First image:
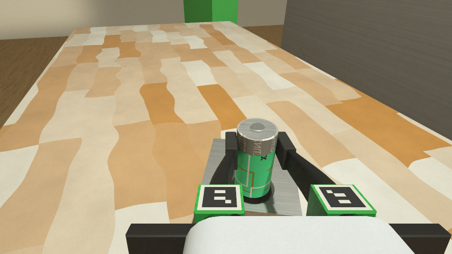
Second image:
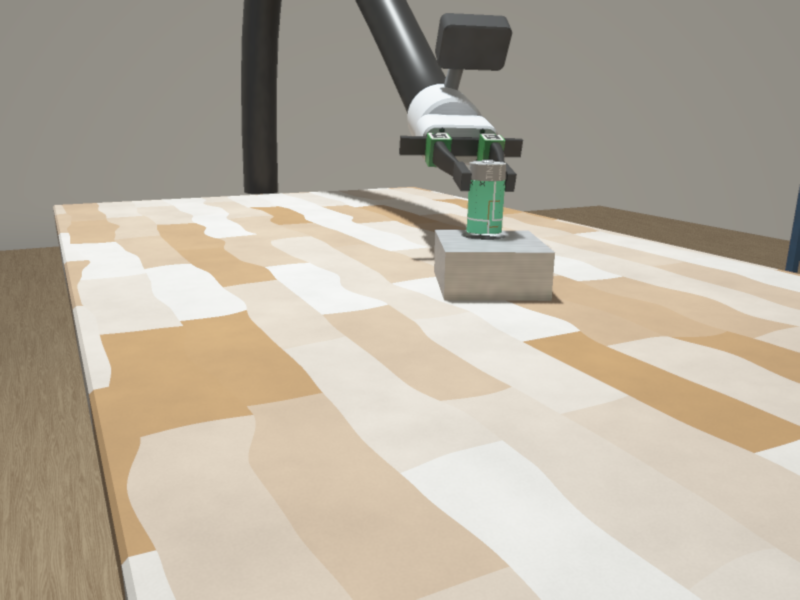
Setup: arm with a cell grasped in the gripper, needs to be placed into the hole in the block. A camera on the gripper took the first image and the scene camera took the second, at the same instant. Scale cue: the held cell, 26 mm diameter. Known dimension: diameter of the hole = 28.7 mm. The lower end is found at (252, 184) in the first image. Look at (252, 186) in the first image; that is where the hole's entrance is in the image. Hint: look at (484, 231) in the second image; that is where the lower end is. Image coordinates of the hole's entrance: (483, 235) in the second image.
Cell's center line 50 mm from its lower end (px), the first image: (257, 128)
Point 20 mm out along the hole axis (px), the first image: (254, 166)
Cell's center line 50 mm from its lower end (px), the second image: (487, 162)
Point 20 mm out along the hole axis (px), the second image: (484, 208)
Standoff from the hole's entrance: 2.9 mm
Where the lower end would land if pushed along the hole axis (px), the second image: (483, 235)
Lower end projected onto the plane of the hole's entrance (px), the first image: (251, 187)
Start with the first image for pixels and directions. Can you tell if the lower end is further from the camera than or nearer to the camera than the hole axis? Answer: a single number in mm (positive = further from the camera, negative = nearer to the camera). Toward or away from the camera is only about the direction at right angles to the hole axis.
-0.5
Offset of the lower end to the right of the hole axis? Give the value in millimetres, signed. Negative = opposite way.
-0.5
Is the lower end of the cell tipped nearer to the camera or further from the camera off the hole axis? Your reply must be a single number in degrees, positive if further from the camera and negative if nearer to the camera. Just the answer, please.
0
